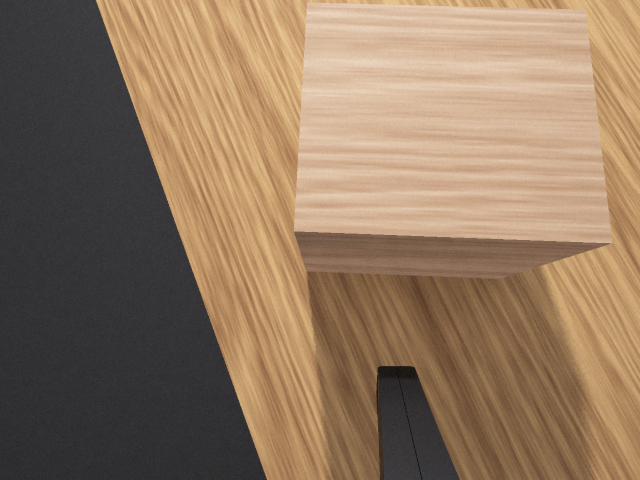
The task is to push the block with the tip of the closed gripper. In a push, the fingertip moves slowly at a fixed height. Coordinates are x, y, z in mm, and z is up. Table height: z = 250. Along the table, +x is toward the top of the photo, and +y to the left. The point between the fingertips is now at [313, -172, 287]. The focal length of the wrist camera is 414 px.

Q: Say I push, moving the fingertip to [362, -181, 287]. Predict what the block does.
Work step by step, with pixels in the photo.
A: The push goes from [394, 376] to [419, 208].
In the photo, it goes mostly up.
The center of mass is at [419, 164]. Projected to the push's height, it's at [422, 159].
The push's line passes through the center of mass.
Pushing up, through the center of mass, slides it with almost no turn.
Answer: It slides along with almost no turn.
